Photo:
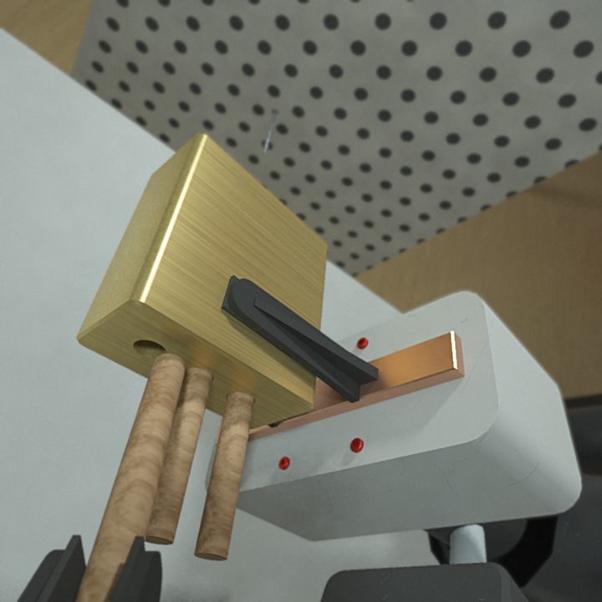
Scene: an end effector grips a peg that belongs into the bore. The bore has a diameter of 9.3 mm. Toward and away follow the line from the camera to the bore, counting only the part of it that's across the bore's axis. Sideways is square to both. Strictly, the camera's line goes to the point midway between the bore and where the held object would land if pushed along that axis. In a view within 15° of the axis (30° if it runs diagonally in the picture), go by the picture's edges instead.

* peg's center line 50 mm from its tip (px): x=121, y=535
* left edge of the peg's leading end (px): x=153, y=361
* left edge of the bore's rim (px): x=133, y=344
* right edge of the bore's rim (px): x=166, y=353
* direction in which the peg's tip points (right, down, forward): [-0.05, -0.53, 0.85]
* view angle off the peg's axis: 40°
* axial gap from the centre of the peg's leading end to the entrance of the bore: 4.8 mm
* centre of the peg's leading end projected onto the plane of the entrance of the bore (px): x=173, y=351
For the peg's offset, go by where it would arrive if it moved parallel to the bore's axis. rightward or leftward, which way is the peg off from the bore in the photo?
rightward
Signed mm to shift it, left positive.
6.4 mm
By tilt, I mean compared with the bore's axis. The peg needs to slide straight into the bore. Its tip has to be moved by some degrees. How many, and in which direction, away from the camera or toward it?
21 degrees, toward the camera.
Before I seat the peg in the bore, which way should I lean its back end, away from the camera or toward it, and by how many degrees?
Away from the camera, by 21 degrees.
